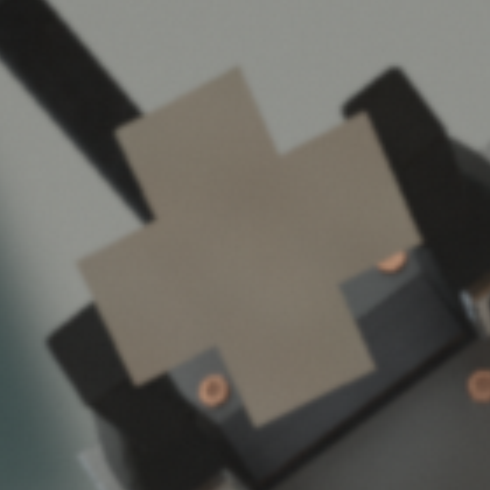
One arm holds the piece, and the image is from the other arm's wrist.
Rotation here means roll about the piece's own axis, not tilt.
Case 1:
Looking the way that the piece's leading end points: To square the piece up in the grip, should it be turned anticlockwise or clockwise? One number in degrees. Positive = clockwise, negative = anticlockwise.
11

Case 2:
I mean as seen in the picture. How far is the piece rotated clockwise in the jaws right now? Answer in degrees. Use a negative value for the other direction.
11

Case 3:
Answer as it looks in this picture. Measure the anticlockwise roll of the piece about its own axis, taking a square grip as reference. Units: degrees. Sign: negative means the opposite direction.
-11

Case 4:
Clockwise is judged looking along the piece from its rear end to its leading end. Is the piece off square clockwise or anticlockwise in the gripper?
Anticlockwise
